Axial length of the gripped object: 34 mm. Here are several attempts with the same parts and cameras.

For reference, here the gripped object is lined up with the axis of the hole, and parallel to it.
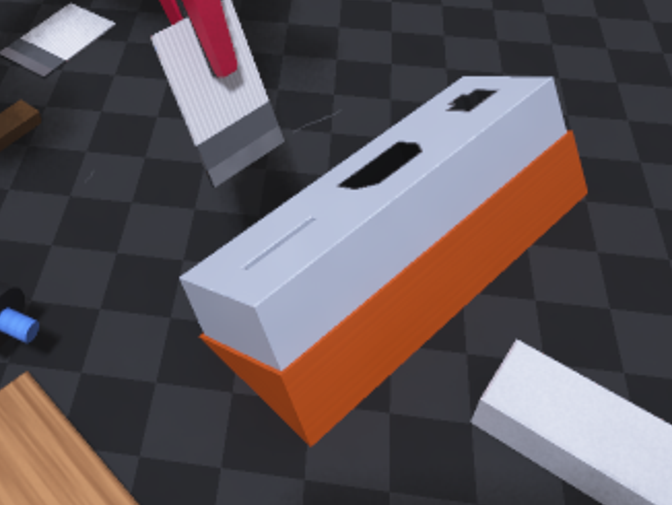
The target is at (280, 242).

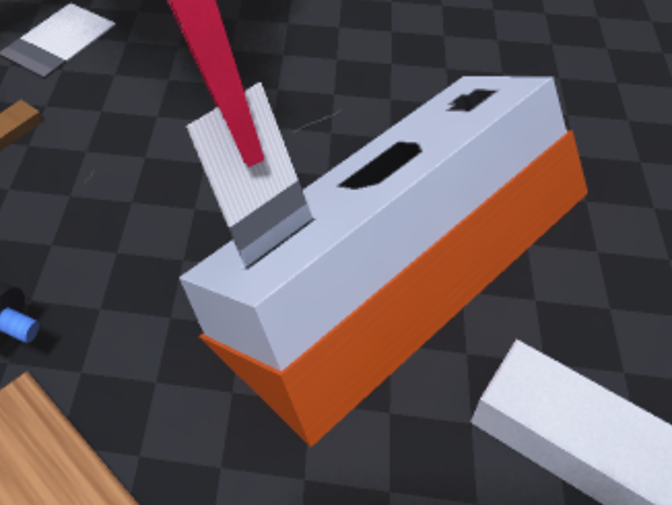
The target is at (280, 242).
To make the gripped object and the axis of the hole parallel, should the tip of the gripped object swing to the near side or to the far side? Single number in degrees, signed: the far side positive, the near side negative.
0
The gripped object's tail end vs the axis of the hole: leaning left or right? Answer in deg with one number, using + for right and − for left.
0
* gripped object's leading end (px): (279, 241)
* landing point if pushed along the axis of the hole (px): (279, 241)
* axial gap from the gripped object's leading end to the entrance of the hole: 0.2 mm

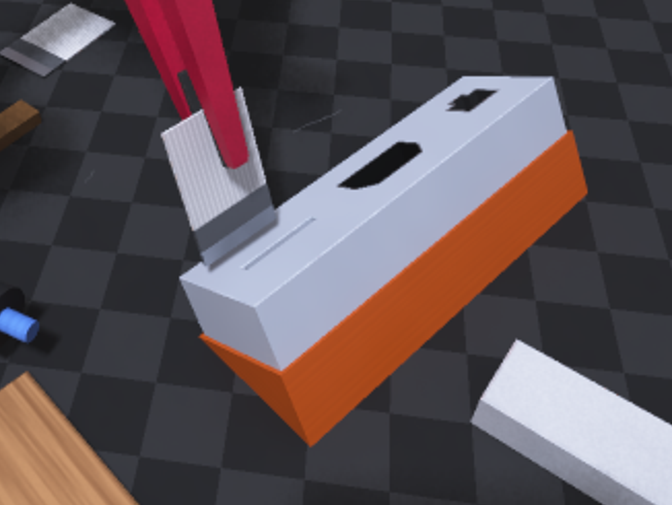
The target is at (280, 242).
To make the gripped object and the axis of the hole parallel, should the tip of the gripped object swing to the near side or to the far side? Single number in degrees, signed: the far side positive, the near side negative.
-12
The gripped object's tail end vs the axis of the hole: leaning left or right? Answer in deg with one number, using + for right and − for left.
5
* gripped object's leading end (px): (240, 241)
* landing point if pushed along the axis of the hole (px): (245, 253)
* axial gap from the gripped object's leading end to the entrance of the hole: 3.2 mm

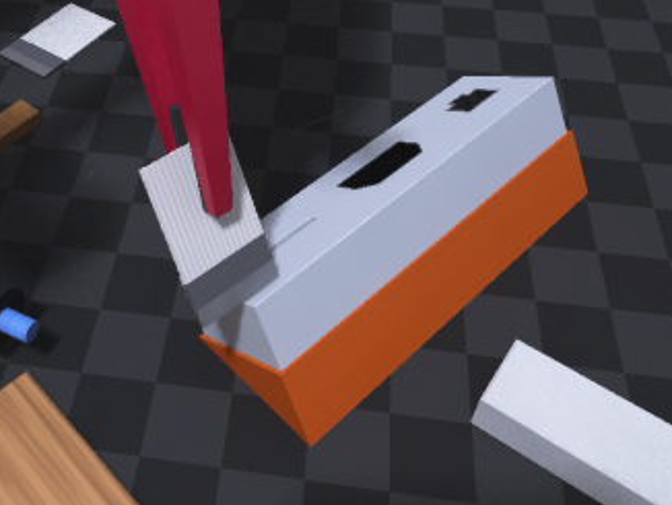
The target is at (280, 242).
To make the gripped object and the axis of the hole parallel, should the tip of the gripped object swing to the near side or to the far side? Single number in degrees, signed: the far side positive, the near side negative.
2
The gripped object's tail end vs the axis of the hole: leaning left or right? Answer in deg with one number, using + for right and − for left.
2
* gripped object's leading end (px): (240, 300)
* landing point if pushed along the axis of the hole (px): (242, 305)
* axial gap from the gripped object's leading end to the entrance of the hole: 1.1 mm

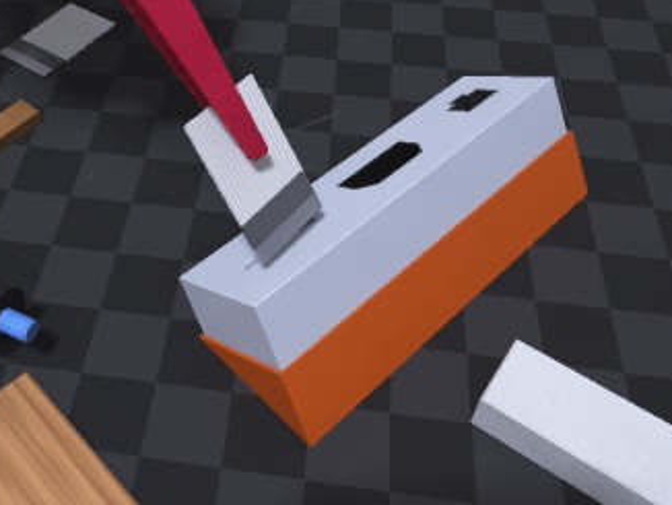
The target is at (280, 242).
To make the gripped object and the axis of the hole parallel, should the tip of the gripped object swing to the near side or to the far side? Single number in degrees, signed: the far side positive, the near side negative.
1
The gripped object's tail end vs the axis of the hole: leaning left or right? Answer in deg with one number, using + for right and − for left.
-7
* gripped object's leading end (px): (292, 234)
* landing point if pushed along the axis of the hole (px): (297, 246)
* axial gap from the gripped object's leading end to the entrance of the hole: 3.2 mm
